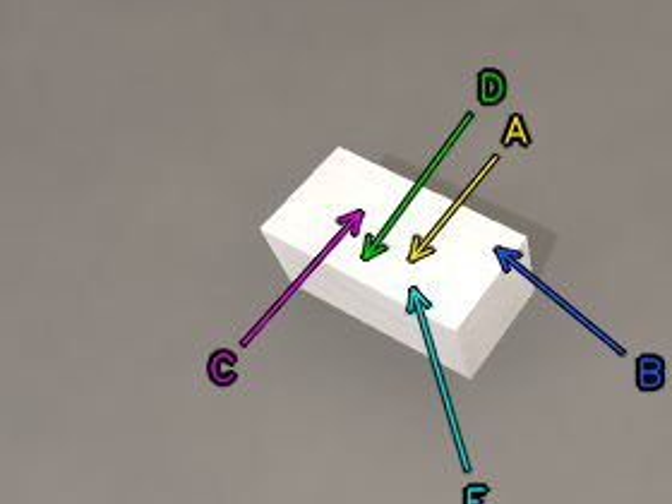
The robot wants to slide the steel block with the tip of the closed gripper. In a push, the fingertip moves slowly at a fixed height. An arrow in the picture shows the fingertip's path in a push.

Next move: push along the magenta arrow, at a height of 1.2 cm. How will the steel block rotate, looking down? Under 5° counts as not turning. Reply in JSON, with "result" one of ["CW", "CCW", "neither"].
{"result": "CW"}
